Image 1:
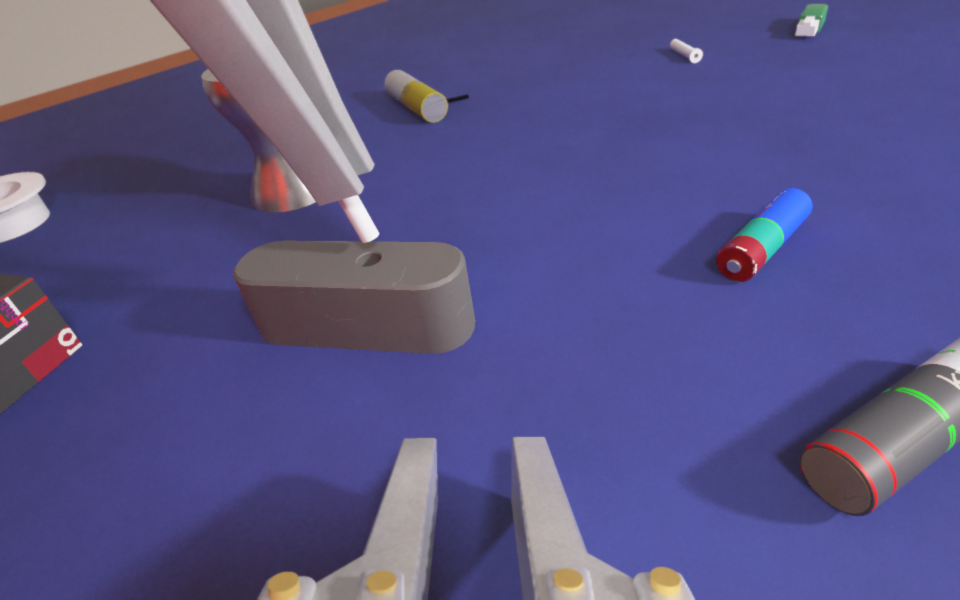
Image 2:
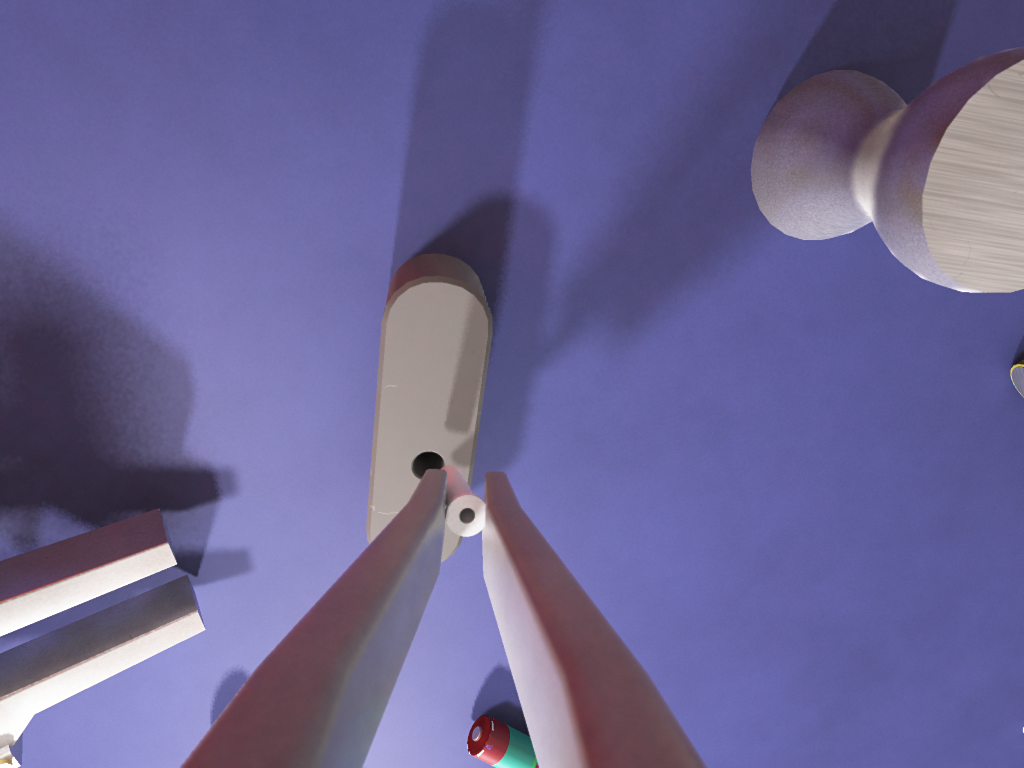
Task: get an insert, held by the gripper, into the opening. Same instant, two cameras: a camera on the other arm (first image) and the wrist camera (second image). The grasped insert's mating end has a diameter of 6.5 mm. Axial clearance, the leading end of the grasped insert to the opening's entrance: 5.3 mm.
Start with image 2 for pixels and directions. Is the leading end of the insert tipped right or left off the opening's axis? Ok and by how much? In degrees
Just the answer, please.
Left, 5°
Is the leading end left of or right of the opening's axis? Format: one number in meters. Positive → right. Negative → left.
0.0052
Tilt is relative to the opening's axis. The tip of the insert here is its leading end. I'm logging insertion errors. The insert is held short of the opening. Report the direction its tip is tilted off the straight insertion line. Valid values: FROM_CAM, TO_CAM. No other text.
FROM_CAM
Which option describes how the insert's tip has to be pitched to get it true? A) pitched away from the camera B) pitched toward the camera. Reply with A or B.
B
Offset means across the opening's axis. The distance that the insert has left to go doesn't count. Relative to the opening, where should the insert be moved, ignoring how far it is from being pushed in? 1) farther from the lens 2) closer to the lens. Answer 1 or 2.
2
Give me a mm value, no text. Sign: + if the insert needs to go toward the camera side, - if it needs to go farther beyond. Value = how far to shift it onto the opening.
0.7
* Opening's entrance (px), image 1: [368, 258]
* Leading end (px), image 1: [370, 237]
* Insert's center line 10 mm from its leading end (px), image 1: [356, 212]
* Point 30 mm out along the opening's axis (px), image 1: [345, 179]
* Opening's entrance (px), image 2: [428, 466]
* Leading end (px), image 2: [449, 477]
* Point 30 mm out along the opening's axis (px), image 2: [429, 534]
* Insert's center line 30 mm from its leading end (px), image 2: [465, 512]
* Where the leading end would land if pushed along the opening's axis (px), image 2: [448, 467]
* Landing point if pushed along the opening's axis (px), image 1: [373, 250]
